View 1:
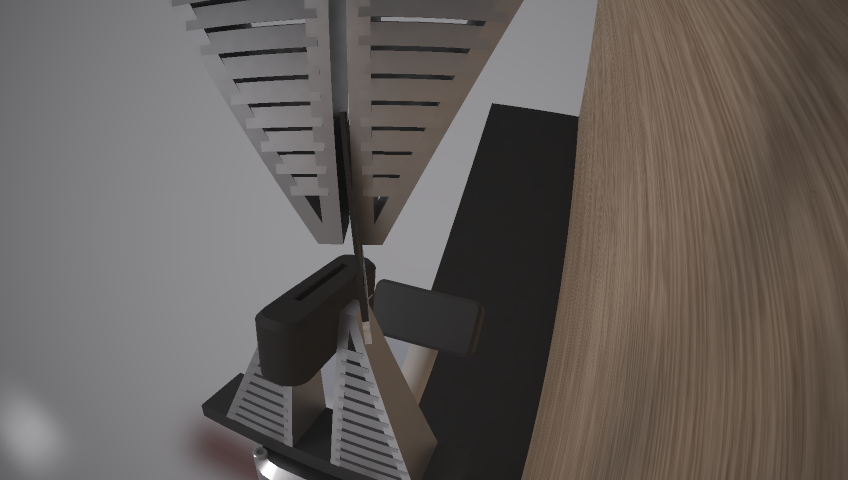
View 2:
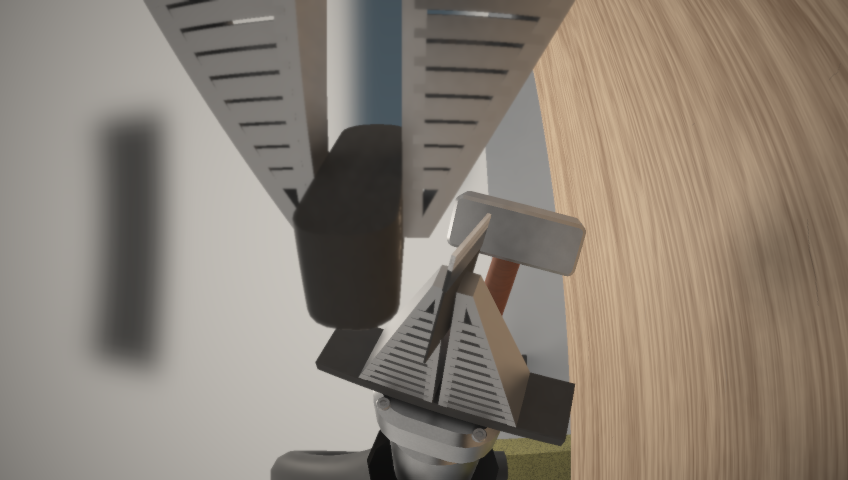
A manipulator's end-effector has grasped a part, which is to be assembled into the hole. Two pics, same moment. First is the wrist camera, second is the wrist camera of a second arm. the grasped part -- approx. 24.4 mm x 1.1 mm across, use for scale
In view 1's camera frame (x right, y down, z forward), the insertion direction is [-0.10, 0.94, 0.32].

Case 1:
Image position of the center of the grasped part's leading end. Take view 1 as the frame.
x=366, y=309
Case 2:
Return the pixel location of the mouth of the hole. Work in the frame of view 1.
x=323, y=279
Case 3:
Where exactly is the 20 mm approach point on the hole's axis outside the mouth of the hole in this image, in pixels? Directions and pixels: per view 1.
x=324, y=204
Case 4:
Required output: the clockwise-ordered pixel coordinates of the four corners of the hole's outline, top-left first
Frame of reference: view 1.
x=293, y=298, x=343, y=262, x=348, y=264, x=299, y=300
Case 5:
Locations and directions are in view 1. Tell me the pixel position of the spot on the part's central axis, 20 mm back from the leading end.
x=353, y=201
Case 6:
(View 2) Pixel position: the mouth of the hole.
x=361, y=252
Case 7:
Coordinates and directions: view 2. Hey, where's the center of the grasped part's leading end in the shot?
x=473, y=232
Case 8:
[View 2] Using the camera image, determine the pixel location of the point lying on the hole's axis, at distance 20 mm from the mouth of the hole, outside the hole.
x=368, y=335
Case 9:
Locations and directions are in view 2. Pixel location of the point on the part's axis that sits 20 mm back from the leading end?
x=454, y=296
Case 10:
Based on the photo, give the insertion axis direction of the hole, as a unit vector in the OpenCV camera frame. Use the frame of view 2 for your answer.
[0.02, -0.86, -0.50]
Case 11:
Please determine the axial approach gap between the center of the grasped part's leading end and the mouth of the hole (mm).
9.4
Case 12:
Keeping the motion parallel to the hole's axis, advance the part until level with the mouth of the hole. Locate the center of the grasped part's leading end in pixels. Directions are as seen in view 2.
x=476, y=196
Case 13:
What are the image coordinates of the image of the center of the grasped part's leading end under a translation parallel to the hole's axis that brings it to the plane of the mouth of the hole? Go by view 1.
x=364, y=351
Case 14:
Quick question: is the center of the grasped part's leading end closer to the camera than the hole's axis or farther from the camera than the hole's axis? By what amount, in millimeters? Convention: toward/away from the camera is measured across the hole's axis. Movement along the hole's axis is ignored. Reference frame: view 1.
31.7 mm closer
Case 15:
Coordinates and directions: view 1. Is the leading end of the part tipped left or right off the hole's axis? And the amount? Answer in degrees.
9° right
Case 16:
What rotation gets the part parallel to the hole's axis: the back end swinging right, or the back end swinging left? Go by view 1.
Right
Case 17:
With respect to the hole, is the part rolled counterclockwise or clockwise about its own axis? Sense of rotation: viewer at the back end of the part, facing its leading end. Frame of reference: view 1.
Counterclockwise
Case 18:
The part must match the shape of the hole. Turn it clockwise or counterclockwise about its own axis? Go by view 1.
Clockwise
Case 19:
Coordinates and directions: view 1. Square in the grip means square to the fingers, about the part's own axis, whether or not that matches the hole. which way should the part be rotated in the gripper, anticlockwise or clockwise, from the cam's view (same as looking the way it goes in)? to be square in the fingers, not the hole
clockwise
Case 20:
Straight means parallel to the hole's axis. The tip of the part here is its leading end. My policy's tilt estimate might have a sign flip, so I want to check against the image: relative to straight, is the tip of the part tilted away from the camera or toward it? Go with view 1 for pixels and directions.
The tip is tilted toward the camera.
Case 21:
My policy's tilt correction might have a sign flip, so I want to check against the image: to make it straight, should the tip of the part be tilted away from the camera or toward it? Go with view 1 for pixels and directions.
The tip should be tilted away from the camera.
